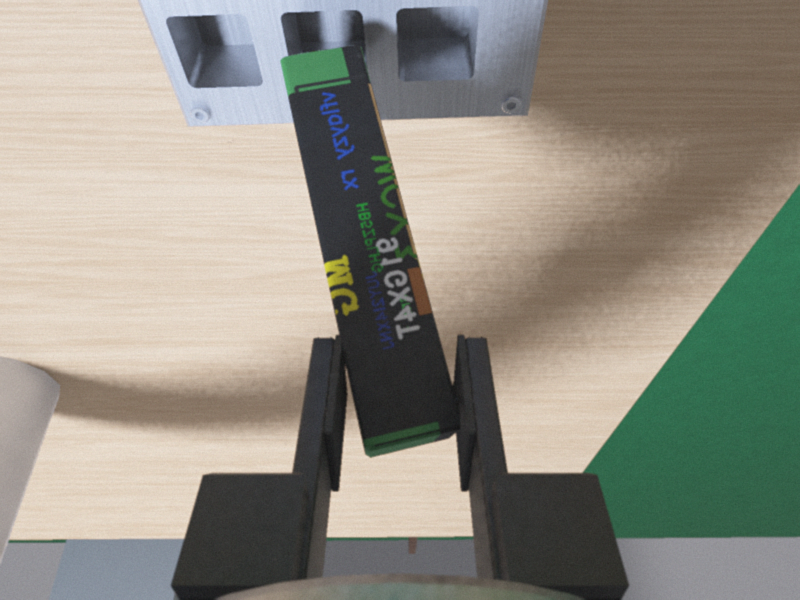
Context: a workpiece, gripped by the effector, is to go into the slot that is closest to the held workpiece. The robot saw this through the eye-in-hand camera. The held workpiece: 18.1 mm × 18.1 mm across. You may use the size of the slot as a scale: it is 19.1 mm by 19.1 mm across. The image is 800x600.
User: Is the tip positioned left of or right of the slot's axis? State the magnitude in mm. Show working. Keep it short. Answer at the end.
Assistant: Tip at [323, 75], slot at [326, 49]
Gap along the axis ≈ 10.6 mm
Pushed straight in, it lands at [326, 49]
Its miss has a component of 0.2 px right
Scale that way ≈ 4.21 px/mm
Offset = 0.2 / 4.21 = 0.0 mm
Answer: 0.0 mm
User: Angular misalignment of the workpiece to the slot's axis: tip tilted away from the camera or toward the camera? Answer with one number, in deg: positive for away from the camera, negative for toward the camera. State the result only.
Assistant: -14
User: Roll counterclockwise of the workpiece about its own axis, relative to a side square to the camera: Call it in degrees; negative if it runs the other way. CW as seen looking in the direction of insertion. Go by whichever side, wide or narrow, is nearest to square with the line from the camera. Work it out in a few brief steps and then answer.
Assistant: Across its tip, its midline runs from [288, 81] to [358, 69]
Square to the camera, that would run from [288, 83] to [357, 68]
So it's rolled about 4° clockwise
Answer: -4
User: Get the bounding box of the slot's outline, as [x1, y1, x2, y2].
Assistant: [279, 9, 368, 85]
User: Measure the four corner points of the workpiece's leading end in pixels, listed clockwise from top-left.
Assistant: [283, 56], [356, 44], [359, 92], [293, 104]
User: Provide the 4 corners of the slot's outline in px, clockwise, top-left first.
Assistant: [279, 12], [362, 9], [368, 82], [293, 85]
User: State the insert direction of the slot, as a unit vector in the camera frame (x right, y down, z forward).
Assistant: [-0.01, -0.82, 0.58]
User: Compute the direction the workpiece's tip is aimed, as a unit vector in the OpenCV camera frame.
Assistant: [-0.23, -0.92, 0.30]
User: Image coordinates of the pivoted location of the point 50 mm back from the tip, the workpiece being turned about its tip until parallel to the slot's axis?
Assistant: [305, 240]
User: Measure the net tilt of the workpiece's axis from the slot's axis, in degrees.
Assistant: 21 degrees
